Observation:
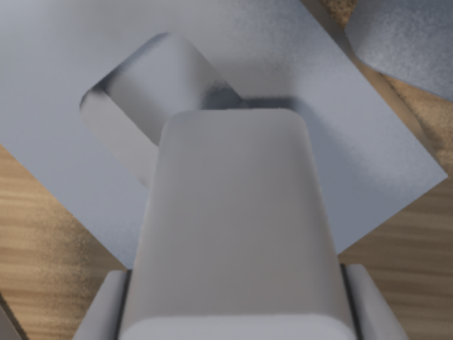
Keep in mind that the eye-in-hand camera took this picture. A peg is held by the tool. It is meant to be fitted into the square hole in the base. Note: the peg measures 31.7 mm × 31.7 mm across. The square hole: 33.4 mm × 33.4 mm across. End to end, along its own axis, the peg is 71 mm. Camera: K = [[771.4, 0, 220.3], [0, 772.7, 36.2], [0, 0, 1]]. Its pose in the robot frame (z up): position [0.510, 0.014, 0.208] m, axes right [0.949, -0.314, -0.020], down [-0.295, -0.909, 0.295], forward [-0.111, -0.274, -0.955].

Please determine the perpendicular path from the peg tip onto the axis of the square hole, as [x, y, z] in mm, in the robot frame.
[-13.7, 12.2, 0.0]
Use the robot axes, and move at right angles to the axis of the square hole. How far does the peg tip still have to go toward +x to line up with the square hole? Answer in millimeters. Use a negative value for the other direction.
-13.7
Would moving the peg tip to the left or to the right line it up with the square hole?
Left
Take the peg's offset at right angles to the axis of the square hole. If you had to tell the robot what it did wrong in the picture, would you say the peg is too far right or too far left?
I'd say it's too far right.
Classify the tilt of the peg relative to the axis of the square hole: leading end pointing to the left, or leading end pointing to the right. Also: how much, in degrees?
0°
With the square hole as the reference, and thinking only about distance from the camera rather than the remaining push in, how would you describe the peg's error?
Further from the camera than the target
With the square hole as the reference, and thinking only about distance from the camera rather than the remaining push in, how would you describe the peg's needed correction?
Closer to the camera
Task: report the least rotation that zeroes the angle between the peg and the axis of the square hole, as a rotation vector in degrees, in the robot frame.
[0, 0, 0]
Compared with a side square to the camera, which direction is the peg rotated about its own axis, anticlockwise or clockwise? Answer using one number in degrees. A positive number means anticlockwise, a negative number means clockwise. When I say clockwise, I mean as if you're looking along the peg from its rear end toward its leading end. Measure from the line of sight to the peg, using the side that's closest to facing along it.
1
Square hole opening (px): [165, 115]
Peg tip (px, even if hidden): [235, 174]
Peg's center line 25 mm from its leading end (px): [236, 235]
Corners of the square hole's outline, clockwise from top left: [67, 107], [171, 20], [264, 123], [160, 203]
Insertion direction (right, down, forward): [0.02, -0.30, 0.96]
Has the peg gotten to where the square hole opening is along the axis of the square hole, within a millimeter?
No
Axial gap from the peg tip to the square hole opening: 16.1 mm
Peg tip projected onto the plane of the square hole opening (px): [235, 143]
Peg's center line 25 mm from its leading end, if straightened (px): [235, 235]
